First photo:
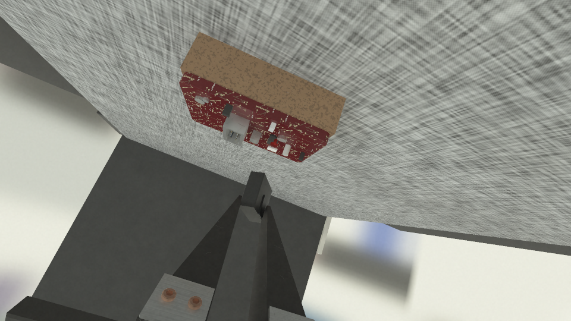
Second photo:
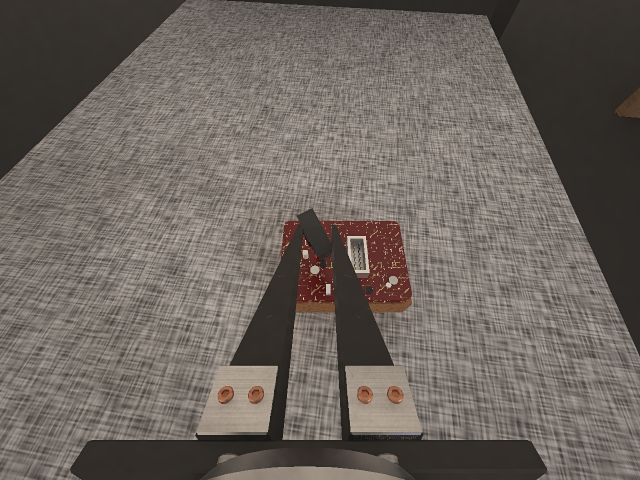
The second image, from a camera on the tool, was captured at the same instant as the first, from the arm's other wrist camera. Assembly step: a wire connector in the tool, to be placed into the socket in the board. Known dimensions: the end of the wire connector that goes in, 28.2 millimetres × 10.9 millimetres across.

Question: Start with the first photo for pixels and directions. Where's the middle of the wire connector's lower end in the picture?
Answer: (262, 181)

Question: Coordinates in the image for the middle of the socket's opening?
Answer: (232, 137)

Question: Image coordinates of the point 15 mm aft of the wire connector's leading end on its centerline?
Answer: (256, 199)

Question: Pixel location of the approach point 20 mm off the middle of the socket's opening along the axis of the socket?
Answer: (222, 160)

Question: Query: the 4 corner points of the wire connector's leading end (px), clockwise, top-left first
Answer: (250, 170), (264, 172), (272, 191), (259, 189)

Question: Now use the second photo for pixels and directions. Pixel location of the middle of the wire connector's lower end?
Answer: (316, 240)

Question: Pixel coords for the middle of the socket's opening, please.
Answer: (357, 253)

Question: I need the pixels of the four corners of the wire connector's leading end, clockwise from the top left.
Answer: (301, 227), (314, 221), (332, 254), (318, 261)

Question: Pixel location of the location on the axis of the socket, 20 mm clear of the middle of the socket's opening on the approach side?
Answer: (361, 242)

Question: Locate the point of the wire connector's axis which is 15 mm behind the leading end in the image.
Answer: (315, 236)

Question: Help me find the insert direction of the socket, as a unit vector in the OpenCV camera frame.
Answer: [0.00, 0.50, 0.86]

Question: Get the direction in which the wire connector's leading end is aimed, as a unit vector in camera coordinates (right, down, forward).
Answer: [0.02, 0.23, 0.97]

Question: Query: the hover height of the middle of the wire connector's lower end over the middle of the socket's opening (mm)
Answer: 24.2

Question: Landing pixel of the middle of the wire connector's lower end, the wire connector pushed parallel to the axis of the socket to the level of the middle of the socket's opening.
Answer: (317, 255)

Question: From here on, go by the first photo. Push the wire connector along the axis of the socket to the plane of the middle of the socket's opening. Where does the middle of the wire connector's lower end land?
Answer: (272, 152)

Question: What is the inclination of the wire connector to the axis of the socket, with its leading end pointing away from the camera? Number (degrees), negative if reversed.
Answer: 16.8

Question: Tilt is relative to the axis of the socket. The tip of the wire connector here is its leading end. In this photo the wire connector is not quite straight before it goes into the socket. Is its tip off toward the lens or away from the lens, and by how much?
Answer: Away from the lens, 16.8°

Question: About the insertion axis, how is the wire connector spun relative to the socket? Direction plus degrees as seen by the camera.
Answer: CCW 27.0°

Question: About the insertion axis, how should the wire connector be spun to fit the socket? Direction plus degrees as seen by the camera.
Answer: CW 27.0°

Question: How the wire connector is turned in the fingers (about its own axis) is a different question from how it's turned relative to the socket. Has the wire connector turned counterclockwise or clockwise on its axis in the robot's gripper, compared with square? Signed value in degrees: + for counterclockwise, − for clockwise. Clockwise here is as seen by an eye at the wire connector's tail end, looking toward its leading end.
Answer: 27.2

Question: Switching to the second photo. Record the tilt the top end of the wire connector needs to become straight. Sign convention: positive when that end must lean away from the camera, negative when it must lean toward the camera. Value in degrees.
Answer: 16.8°

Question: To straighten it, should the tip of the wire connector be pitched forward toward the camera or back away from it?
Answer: The tip should be pitched forward toward the camera.
